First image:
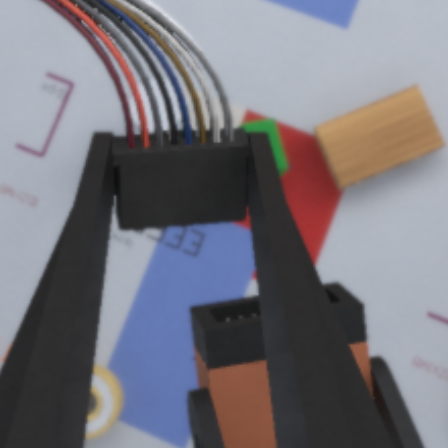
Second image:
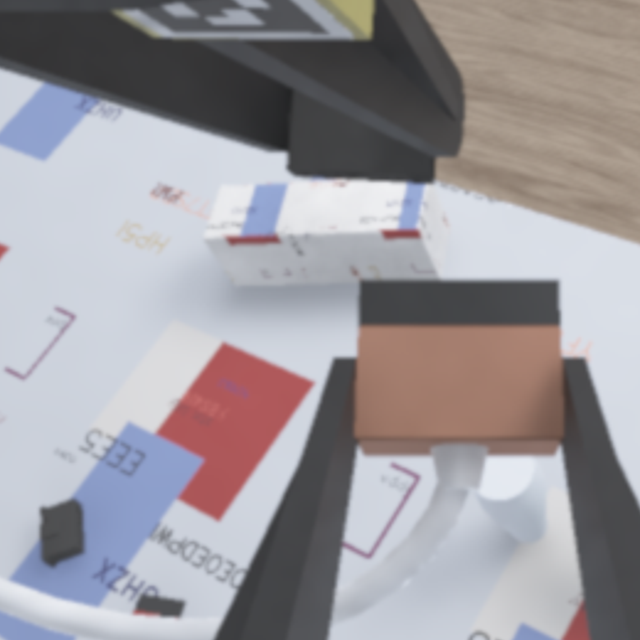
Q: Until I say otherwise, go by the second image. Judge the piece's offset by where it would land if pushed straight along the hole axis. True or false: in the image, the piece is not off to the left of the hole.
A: False
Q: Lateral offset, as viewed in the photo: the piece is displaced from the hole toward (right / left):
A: Left
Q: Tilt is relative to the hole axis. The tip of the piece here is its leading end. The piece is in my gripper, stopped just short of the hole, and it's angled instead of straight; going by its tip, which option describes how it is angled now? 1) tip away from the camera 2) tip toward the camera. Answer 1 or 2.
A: 1
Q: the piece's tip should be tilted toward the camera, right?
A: yes
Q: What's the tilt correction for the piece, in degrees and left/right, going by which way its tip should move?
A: 3° right
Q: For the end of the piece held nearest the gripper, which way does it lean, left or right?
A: right
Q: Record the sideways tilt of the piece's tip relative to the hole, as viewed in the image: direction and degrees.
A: Left, 3°
